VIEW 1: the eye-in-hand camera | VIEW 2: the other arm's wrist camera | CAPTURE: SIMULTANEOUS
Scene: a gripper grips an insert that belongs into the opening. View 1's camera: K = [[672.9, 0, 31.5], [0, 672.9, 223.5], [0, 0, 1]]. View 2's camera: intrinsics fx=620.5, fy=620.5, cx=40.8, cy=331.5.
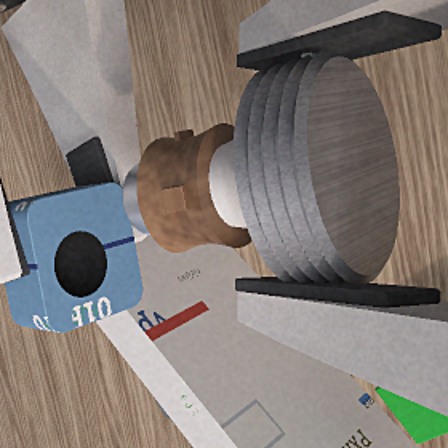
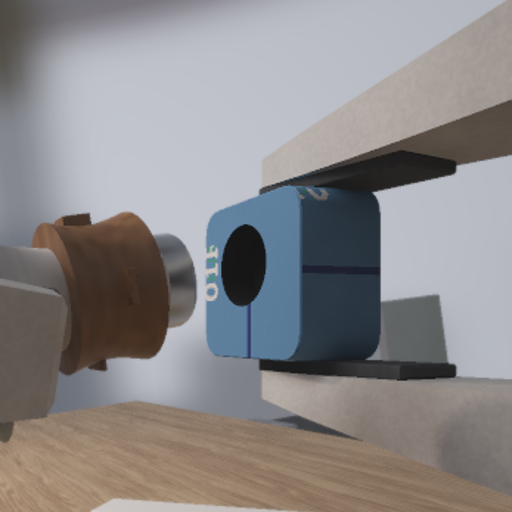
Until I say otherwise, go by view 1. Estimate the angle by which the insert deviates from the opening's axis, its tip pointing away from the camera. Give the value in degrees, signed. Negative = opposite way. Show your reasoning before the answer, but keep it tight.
Tip at [144, 199]
30 mm back along its center line: [275, 178]
If it were straight, that would be at [260, 188]
The difference has a component of 17.9 px away from the camera
At about 3.56 px/mm, that's 17.9 / 3.56 = 5.0 mm
Its tail end leans asin(5.0 / 30) = 10° that way, so its tip points toward the camera
Final answer: -10
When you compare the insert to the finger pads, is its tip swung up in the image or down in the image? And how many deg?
down, 6°
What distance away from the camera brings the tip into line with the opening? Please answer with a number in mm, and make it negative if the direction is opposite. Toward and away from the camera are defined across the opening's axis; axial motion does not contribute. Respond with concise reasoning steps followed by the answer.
View 1: tip at [144, 199], opening at [81, 264]
View 2: tip at [173, 279], opening at [242, 265]
Let g be the gap along the axis, d the offset away from view 1's camera, and s the offset downward in view 1
s ≈ -14.2 mm
In view 1 it looks 13.4 mm out along the axis: 0.61 g + 0.79 d + 0.06 s = 13.4
In view 2 it looks 10.8 mm out along the axis: 0.85 g + 0.03 d + 0.52 s = 10.8
Solving: g = 21.3 mm, d = 1.6 mm
Final answer: -1.6
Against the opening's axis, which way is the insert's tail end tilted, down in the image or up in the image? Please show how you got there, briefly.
Tip at [144, 199]
30 mm back along its center line: [275, 178]
If it were straight, that would be at [260, 188]
The difference has a component of 10.2 px up in the image
At about 5.53 px/mm, that's 10.2 / 5.53 = 1.8 mm
Its tail end leans asin(1.8 / 30) = 3° that way, so its tip points down in the image
Final answer: up
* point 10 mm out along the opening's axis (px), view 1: [108, 264]
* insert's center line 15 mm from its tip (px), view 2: [89, 293]
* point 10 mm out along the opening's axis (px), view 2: [195, 264]
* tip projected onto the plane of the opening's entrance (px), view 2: [285, 281]
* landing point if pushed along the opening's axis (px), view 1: [84, 205]
